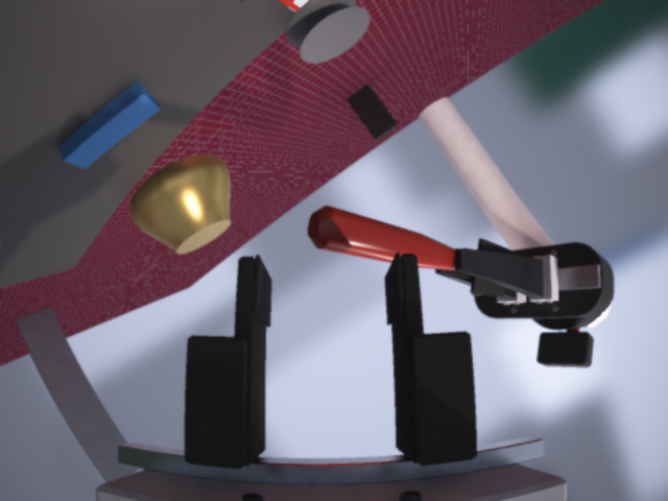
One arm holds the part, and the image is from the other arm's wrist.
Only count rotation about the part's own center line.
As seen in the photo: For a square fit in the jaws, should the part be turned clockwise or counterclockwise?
Counterclockwise
